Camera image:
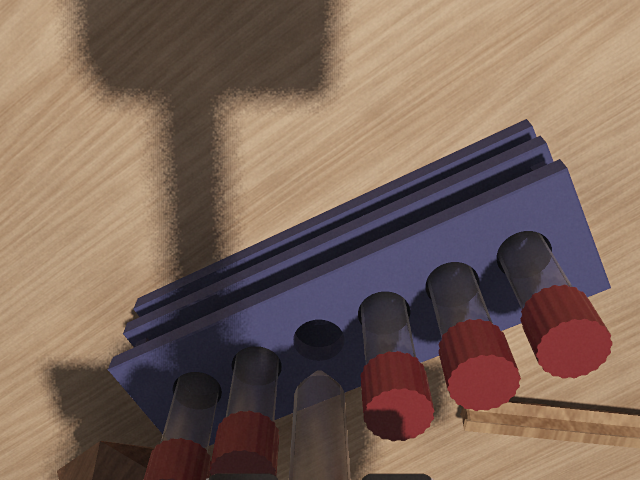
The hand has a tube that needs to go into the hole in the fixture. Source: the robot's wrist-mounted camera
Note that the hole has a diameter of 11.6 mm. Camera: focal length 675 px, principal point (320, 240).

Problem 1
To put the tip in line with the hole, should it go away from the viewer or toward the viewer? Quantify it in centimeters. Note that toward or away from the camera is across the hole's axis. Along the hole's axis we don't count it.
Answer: Toward, 0.12 cm

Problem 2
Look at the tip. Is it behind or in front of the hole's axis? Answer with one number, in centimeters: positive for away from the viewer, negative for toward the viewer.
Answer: +0.12

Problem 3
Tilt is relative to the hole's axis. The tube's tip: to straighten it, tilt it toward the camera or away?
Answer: Toward, by 11°.

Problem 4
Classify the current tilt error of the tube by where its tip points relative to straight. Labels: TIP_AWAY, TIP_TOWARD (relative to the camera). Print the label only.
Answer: TIP_AWAY
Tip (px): (319, 375)
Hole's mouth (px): (318, 340)
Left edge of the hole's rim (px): (293, 340)
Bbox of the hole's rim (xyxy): [293, 319, 344, 360]
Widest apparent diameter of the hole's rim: 51 px
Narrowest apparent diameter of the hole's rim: 41 px
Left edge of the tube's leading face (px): (313, 375)
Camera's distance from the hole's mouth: 15.4 cm
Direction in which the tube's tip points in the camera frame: [0.00, -0.30, 0.95]
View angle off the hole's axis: 37 degrees
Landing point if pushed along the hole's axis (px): (319, 344)
